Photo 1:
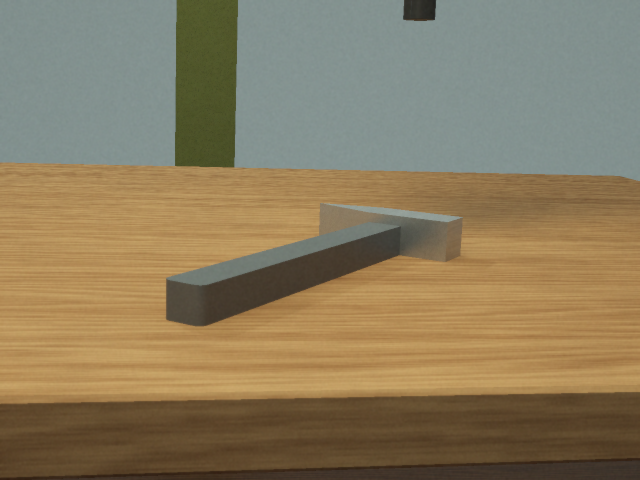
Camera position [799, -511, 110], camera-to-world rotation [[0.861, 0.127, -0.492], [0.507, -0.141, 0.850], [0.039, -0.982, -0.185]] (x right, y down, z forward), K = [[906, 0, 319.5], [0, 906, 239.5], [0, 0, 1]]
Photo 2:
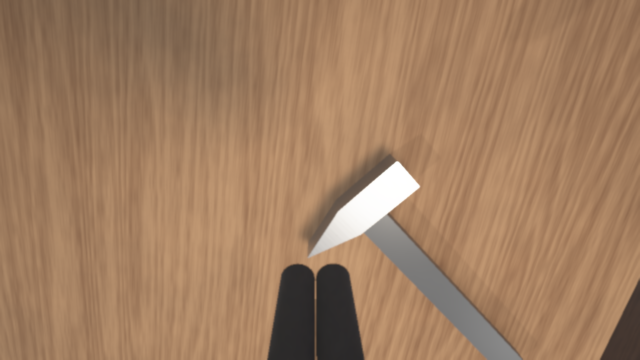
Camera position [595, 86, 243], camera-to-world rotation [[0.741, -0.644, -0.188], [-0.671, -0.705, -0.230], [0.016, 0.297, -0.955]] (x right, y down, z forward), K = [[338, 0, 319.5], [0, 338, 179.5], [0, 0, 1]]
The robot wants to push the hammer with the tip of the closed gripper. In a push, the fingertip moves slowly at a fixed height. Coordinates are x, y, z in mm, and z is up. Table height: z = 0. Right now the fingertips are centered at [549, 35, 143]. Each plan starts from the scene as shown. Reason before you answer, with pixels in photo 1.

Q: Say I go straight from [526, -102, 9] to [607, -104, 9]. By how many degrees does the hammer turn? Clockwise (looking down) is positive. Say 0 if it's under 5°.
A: Center of mass: [387, 235]
Path: [263, 252] to [393, 274]
Looking along the push, its line passes 85 mm right of the center of mass.
Pushing on the right turns it counterclockwise.
Answer: -36

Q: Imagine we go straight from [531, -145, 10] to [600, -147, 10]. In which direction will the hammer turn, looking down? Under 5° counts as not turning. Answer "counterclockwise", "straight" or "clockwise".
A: Center of mass: [387, 235]
Path: [224, 264] to [340, 286]
Looking along the push, its line passes 127 mm right of the center of mass.
Pushing on the right turns it counterclockwise.
Answer: counterclockwise
